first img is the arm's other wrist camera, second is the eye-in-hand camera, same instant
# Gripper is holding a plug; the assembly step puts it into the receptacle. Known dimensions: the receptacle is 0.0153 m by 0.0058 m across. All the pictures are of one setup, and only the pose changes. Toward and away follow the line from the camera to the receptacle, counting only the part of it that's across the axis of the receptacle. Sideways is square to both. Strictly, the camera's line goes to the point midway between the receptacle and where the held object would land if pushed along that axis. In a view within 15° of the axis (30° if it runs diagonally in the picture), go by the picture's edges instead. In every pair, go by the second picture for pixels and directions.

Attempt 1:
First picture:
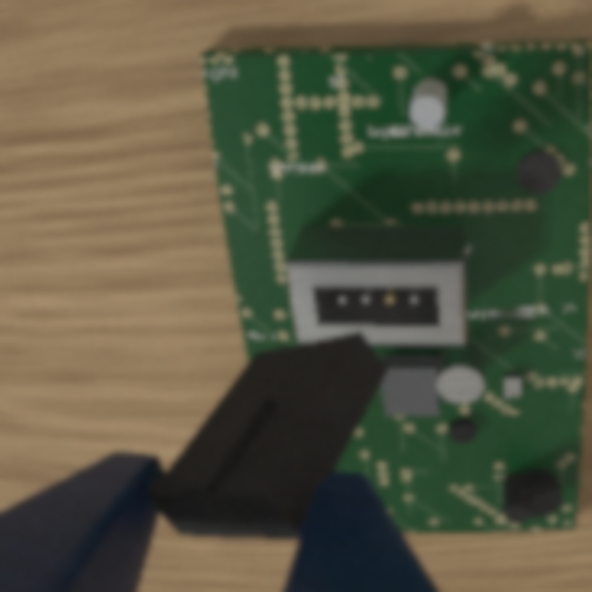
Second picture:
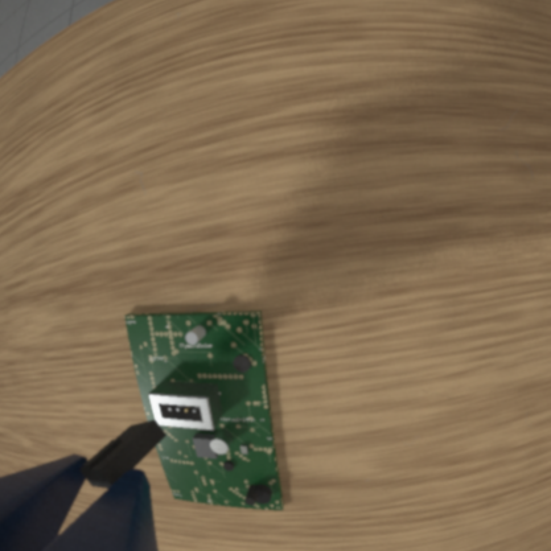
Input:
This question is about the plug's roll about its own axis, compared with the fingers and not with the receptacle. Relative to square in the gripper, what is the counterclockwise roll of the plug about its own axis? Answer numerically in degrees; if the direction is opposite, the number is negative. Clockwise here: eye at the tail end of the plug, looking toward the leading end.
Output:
26

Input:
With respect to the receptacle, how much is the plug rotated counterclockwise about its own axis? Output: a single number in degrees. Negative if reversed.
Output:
25

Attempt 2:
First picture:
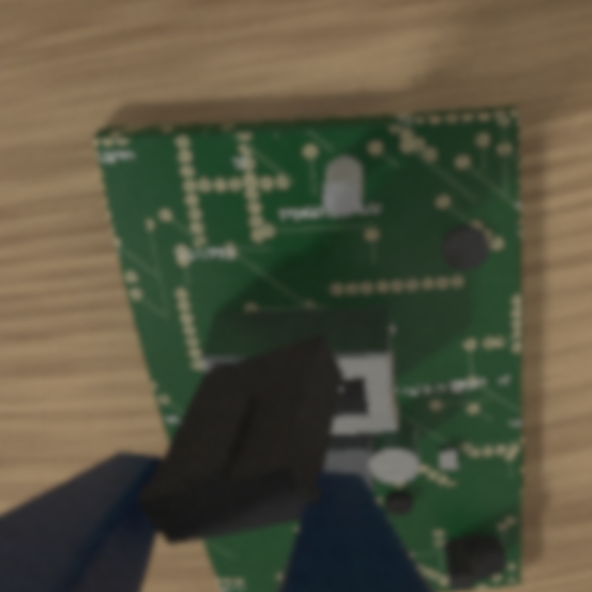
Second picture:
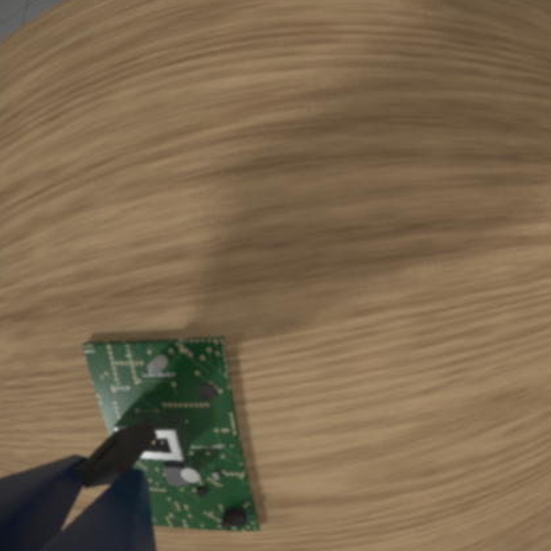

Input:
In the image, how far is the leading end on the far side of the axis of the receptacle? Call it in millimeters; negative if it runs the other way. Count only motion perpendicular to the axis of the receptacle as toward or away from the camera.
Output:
-2.1

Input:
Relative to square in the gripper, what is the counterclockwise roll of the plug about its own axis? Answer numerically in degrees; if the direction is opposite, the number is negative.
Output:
21

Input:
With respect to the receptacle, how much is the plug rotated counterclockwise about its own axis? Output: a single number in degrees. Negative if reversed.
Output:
21

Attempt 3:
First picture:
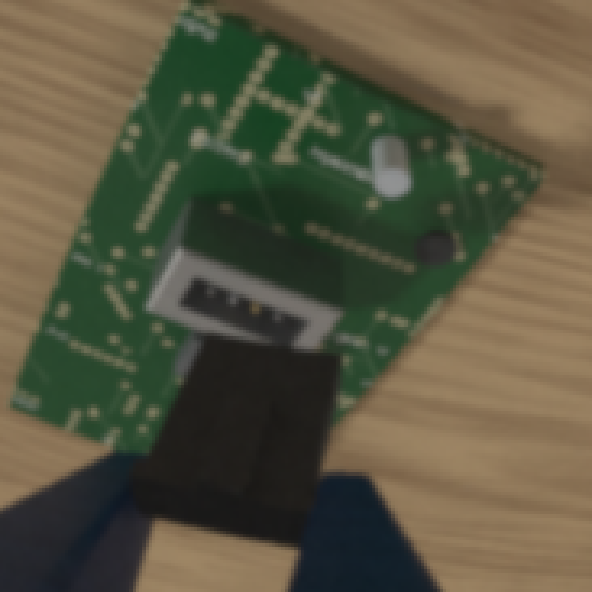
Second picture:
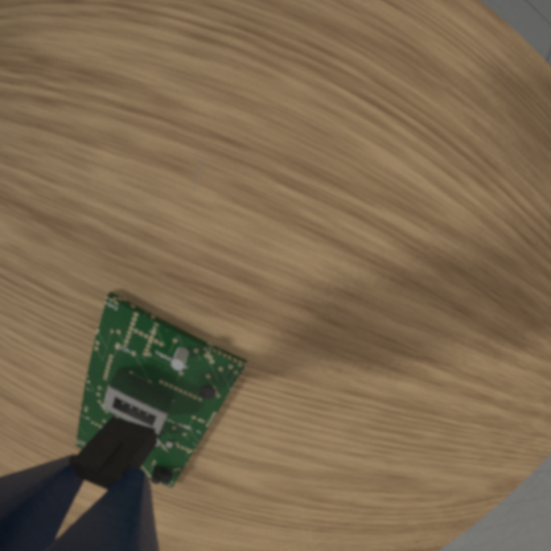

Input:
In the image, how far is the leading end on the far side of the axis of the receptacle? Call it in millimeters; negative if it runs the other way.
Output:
-4.3

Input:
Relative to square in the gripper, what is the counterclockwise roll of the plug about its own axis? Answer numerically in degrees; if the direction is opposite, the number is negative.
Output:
-9

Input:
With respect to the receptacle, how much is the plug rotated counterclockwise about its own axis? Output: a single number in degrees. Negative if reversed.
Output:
25

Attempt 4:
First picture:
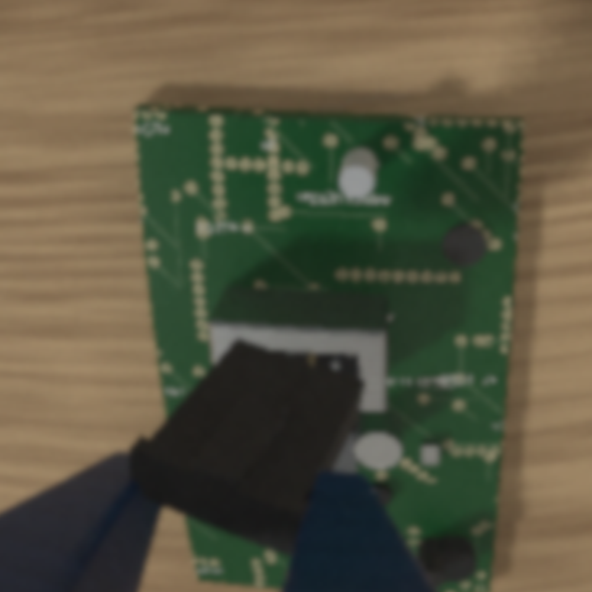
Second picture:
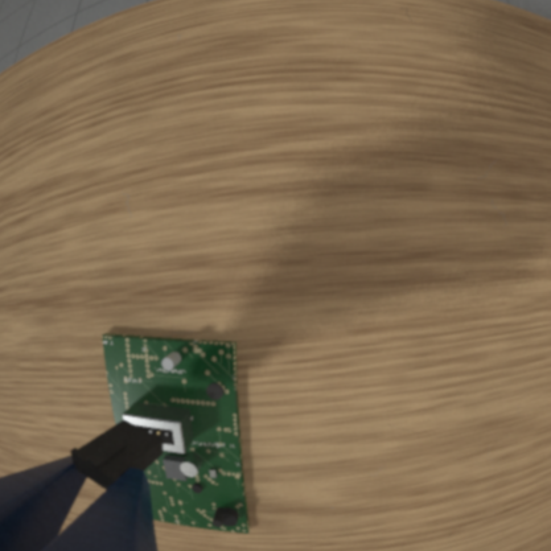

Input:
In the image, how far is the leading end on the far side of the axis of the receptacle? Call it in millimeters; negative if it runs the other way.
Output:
-4.3

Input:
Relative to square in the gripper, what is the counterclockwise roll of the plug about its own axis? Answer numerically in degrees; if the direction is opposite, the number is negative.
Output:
-15

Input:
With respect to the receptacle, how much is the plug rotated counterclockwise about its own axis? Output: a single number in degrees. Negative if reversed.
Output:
-10

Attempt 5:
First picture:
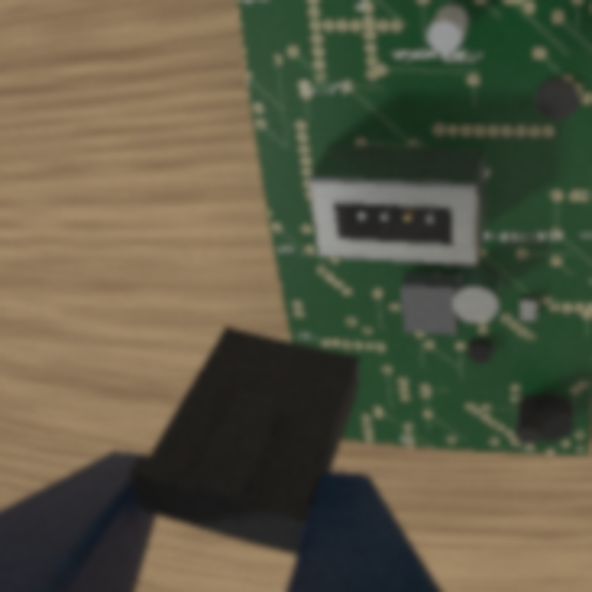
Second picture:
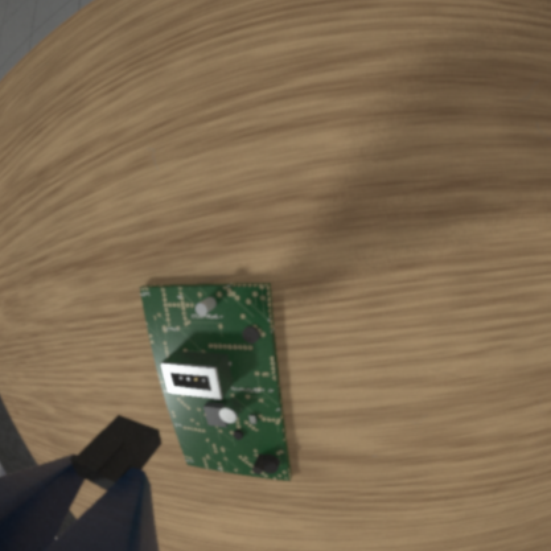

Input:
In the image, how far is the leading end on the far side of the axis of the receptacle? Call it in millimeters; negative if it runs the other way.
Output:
7.9

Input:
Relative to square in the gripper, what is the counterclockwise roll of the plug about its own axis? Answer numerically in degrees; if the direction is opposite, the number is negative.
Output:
-9

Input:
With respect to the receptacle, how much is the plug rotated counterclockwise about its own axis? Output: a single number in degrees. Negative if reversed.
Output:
-9

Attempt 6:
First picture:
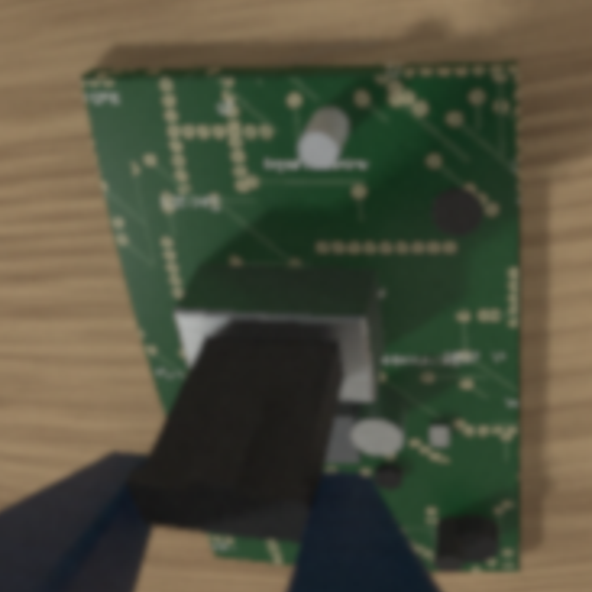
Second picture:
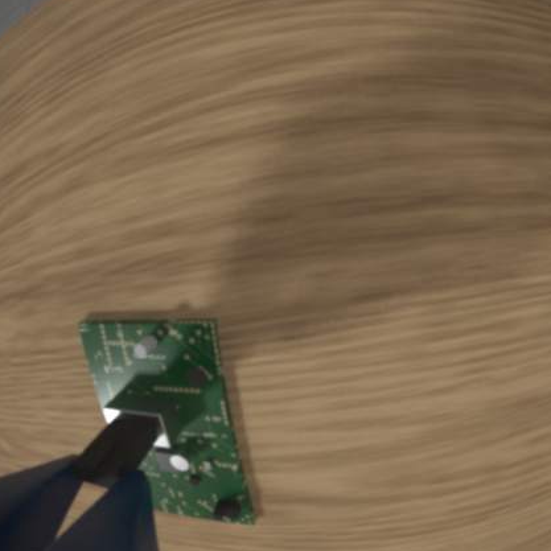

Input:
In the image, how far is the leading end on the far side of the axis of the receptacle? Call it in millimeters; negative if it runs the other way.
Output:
0.0

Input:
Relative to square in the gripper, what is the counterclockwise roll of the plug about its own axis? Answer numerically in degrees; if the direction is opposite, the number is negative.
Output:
0

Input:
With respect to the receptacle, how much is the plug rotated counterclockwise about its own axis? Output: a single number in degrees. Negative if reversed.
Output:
0
